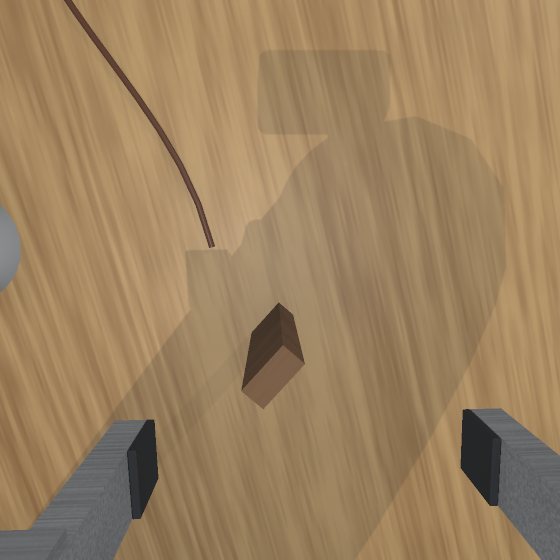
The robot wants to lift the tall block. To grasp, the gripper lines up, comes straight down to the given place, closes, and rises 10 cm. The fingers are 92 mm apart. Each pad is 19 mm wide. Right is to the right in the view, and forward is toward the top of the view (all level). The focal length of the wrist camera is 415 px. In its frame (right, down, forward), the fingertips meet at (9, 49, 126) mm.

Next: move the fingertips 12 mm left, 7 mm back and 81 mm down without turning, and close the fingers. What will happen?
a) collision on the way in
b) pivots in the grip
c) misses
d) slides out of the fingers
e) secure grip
e

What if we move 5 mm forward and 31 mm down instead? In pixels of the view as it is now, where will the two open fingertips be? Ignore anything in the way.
(178, 392) and (424, 384)

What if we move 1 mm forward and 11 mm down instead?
(166, 427) and (445, 418)
